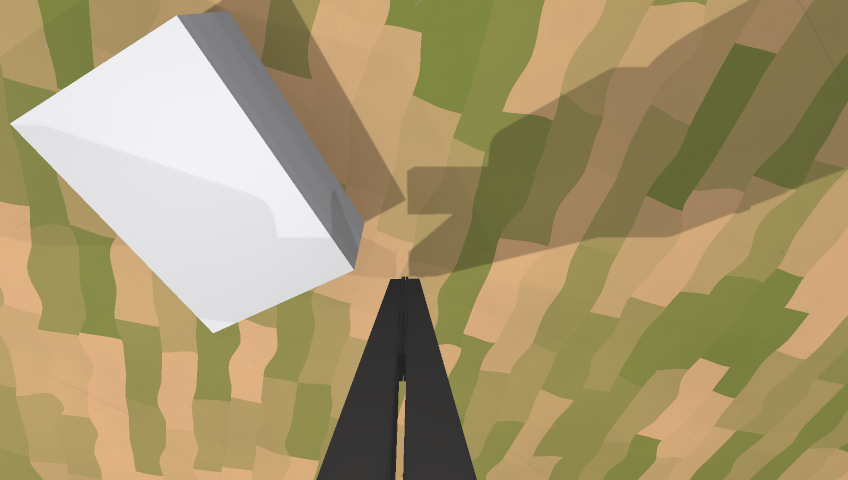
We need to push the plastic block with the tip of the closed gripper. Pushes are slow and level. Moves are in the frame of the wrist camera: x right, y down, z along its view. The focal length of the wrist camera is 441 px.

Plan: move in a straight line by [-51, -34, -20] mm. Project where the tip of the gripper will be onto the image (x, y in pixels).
[244, 191]

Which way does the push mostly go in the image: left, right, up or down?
left

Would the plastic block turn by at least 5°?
No

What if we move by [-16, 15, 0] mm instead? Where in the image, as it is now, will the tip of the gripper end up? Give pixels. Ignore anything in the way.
[361, 329]

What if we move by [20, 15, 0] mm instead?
[458, 328]
